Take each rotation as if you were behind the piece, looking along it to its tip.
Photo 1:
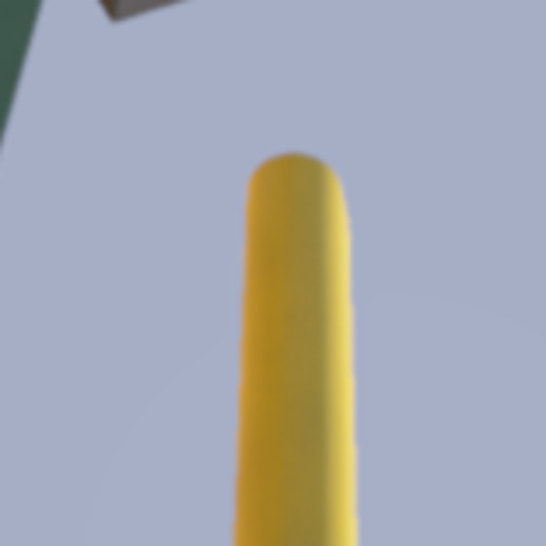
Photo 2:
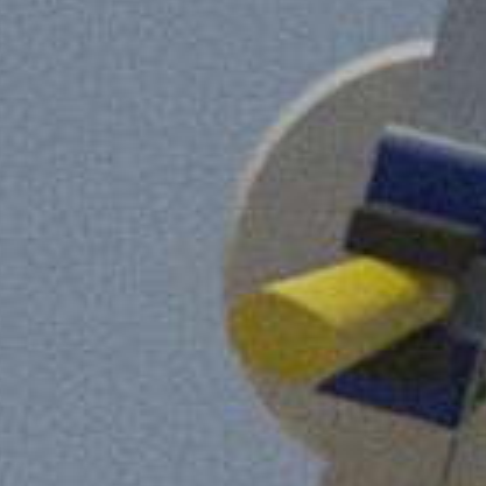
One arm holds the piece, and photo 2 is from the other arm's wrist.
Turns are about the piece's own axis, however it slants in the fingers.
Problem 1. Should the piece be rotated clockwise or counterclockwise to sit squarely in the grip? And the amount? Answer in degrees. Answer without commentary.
clockwise, 12°

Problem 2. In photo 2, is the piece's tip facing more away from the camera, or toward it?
toward

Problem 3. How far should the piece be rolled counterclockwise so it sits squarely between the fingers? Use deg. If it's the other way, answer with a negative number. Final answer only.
-12
